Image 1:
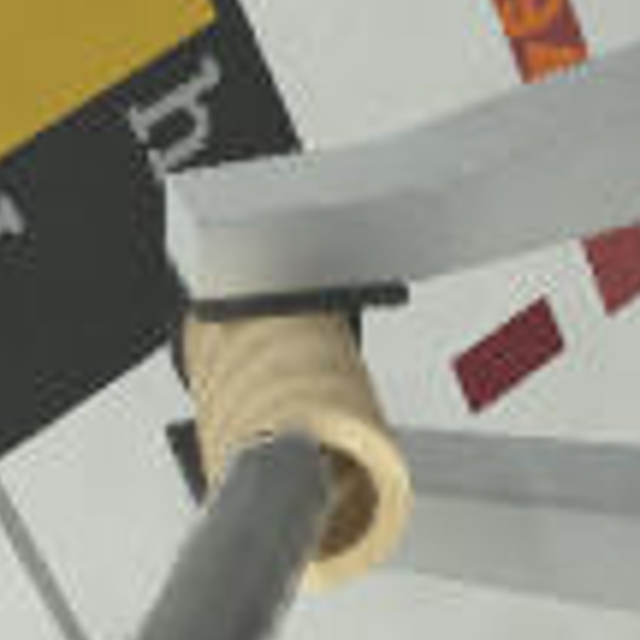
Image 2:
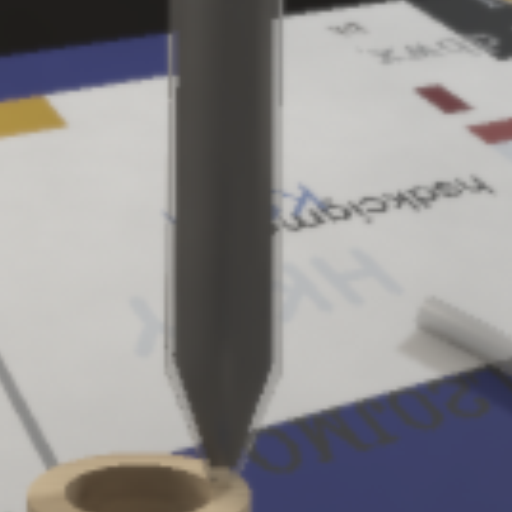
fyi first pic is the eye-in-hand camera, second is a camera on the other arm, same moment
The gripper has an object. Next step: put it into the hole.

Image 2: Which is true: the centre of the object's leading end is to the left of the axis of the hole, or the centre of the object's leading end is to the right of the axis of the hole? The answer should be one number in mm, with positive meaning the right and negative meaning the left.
6.1

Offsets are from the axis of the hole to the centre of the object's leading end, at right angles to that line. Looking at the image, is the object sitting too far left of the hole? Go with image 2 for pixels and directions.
No
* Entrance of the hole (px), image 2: (138, 490)
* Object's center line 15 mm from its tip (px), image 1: (258, 526)

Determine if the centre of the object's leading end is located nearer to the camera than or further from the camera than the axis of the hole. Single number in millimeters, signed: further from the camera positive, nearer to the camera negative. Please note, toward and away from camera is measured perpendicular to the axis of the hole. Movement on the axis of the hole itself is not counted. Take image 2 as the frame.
1.2

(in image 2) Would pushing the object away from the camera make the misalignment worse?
Yes
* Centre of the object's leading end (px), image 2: (222, 479)
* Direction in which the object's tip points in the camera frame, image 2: [-0.02, 0.98, -0.19]
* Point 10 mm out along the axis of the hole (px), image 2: (138, 359)
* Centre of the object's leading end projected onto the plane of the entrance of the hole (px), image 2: (222, 485)

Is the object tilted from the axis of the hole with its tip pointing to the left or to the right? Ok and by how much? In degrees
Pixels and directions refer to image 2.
0 degrees
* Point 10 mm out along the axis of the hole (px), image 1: (330, 568)

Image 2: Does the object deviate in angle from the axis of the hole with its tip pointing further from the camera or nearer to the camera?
Nearer

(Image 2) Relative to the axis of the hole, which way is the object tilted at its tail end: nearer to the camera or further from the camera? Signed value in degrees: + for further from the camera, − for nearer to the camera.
20
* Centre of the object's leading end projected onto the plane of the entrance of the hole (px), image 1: (301, 435)
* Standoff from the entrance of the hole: 0.5 mm
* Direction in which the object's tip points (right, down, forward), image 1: [0.33, -0.28, 0.90]
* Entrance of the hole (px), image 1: (312, 503)
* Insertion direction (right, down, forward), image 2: [0.00, 0.99, 0.16]
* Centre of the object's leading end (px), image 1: (302, 438)
